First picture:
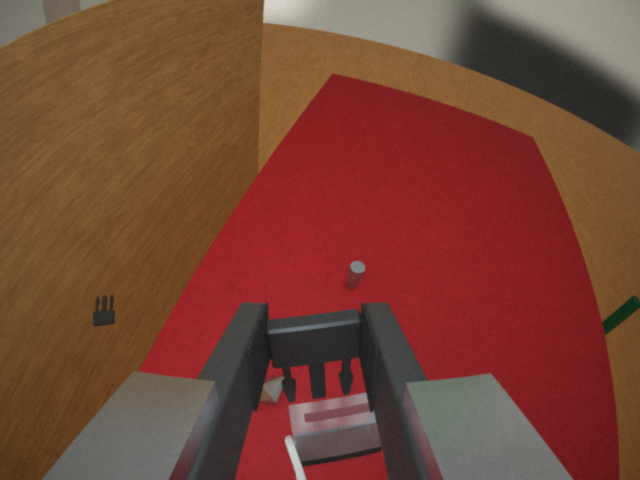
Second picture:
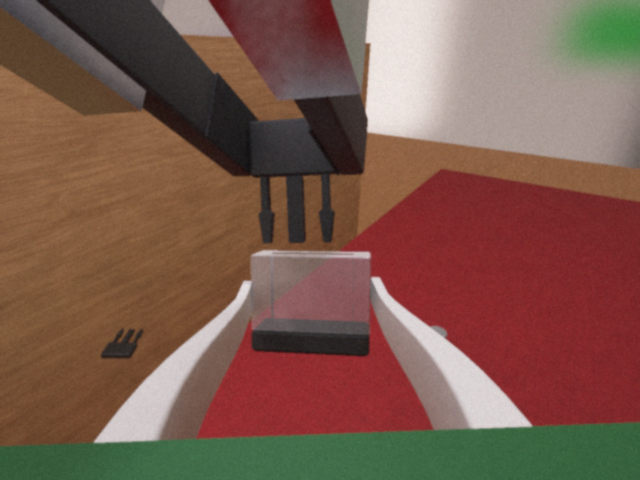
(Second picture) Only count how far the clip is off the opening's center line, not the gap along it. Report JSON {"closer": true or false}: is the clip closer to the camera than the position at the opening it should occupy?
{"closer": false}

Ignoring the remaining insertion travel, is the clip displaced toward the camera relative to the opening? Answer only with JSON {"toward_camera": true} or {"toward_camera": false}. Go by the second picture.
{"toward_camera": false}

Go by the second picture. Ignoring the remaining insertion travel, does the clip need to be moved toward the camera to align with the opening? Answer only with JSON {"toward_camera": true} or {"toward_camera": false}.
{"toward_camera": true}

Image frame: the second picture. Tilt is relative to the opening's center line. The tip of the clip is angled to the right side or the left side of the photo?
It is angled to the right side.

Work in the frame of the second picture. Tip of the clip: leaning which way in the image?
Right

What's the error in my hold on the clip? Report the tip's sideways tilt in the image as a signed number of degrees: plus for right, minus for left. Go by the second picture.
2°

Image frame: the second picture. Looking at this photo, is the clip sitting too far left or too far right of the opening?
It's sitting too far left.

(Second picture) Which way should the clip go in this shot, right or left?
It should go right.

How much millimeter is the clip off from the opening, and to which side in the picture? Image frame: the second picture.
5.8 mm to the left
